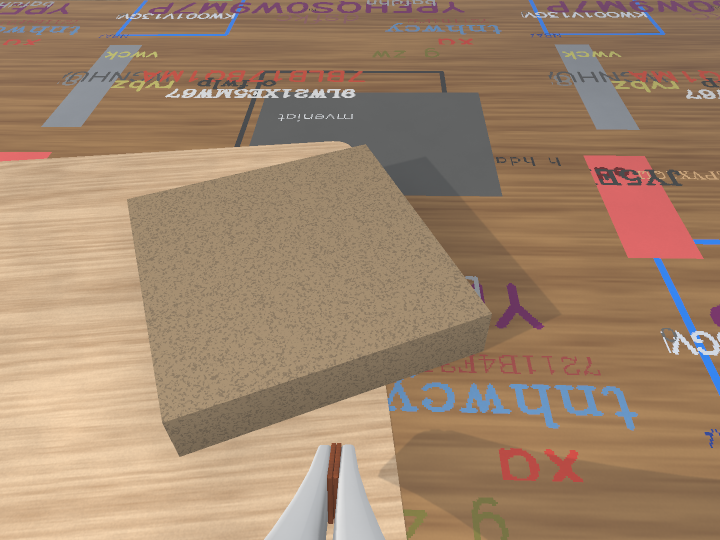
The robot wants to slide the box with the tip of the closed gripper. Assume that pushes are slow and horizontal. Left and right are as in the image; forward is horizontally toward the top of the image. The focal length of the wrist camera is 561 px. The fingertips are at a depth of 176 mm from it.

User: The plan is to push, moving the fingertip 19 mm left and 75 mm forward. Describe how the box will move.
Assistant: It slides along with almost no turn.
